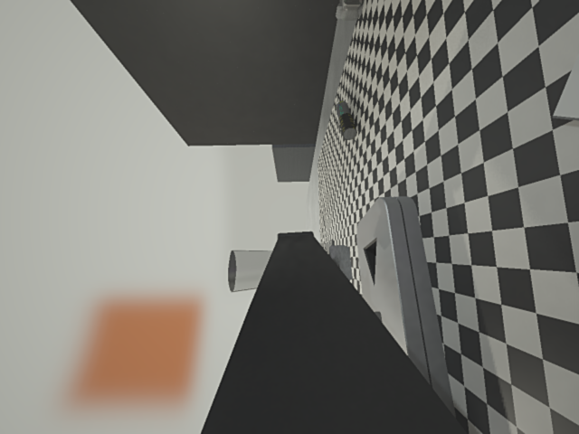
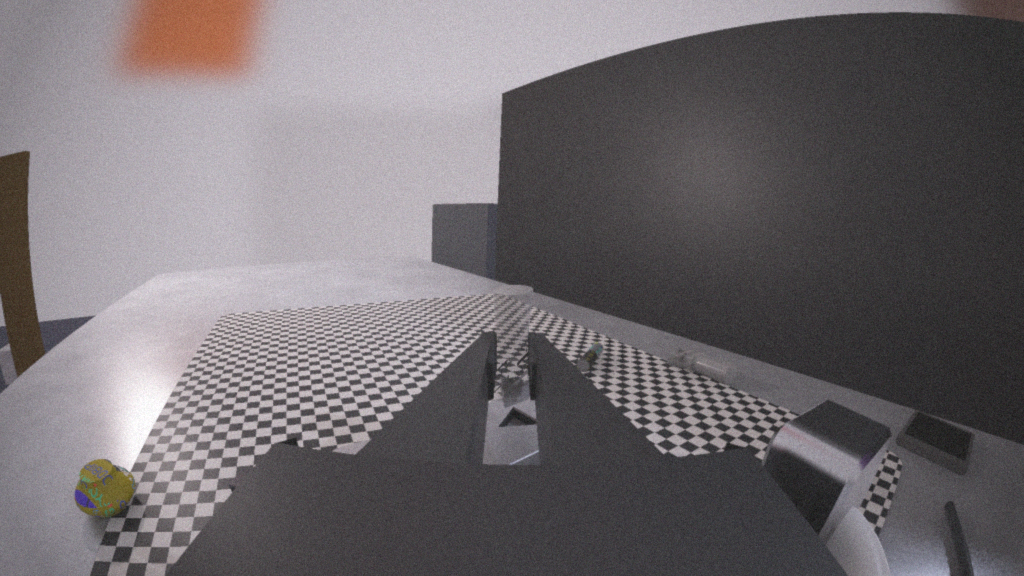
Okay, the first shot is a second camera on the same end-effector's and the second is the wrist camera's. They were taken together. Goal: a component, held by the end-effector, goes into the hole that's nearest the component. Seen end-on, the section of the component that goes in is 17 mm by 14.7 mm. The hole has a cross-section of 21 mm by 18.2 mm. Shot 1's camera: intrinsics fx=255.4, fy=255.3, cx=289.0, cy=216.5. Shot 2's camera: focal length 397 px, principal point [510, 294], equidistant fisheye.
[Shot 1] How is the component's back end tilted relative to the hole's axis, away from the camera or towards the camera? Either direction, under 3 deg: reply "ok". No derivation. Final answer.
ok

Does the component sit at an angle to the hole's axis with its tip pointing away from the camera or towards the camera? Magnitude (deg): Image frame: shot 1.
1 deg away

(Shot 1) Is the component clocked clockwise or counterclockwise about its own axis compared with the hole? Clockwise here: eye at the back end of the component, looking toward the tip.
Counterclockwise

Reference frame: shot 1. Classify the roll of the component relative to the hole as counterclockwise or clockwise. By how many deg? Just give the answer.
26 deg counterclockwise

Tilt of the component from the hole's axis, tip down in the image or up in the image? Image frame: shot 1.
Up

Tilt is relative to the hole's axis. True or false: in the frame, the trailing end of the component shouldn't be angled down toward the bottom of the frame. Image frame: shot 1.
True

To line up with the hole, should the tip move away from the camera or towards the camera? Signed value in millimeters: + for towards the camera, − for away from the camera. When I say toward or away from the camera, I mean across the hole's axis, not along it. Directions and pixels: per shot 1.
3
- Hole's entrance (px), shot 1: [371, 257]
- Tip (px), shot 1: [348, 263]
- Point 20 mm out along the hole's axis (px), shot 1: [328, 257]
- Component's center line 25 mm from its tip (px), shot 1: [297, 266]
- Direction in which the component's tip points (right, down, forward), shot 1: [1.00, -0.06, 0.01]
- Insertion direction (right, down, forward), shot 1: [1.00, -0.02, -0.01]
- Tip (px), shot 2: [511, 400]
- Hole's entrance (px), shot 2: [518, 418]
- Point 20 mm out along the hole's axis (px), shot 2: [520, 383]
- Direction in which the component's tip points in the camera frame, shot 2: [-0.01, 0.97, 0.24]
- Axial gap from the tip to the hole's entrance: 10 mm
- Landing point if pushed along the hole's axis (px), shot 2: [511, 417]
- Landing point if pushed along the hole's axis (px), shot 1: [369, 263]
